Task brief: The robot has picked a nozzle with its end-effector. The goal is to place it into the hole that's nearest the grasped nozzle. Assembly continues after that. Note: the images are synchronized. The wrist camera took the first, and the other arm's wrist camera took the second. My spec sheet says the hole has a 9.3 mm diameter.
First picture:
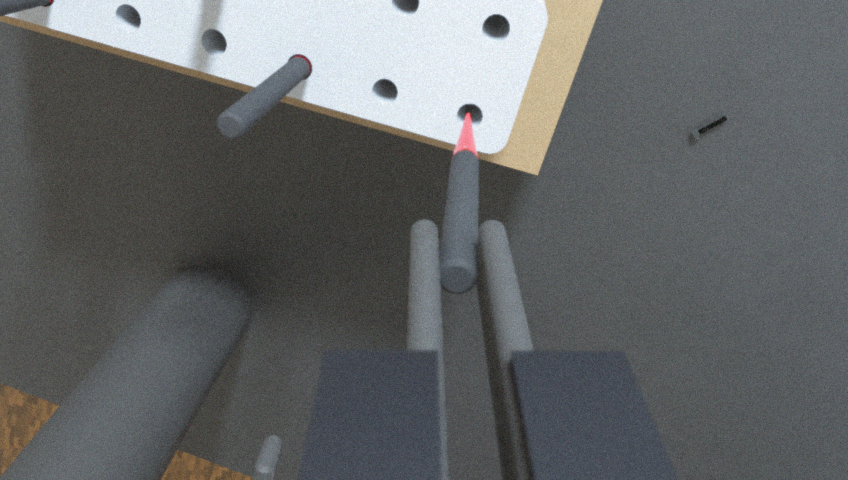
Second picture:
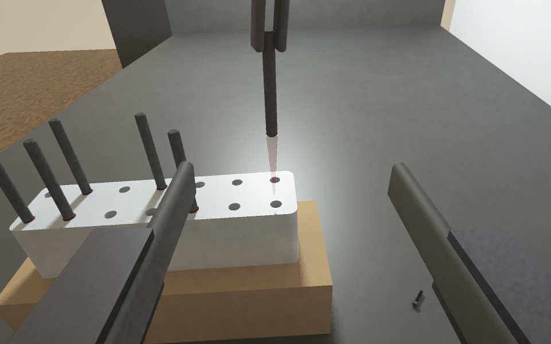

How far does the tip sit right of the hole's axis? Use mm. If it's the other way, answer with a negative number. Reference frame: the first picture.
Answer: -0.6

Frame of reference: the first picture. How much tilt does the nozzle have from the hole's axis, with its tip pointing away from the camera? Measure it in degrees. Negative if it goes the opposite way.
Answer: 2

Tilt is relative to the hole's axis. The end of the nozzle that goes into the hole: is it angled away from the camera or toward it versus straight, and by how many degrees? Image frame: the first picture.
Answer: Away from the camera, 2°

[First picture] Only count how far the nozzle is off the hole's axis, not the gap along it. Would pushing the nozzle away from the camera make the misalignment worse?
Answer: No

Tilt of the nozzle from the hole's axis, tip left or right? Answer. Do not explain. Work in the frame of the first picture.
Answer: left
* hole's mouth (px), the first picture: (469, 116)
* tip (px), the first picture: (468, 115)
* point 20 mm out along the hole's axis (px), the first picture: (466, 134)
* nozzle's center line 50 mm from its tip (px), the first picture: (464, 164)
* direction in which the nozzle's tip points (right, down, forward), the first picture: [0.08, -0.44, 0.89]
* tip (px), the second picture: (274, 194)
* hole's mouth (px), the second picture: (275, 204)
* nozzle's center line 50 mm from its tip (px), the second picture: (271, 133)
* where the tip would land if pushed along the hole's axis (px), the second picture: (274, 202)
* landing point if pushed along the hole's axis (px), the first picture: (469, 108)

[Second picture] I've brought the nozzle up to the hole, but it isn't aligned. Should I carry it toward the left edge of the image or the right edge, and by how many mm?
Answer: The right edge, 0.8 mm

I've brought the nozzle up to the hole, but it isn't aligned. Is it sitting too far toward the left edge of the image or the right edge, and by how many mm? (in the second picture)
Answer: The left edge, 0.8 mm
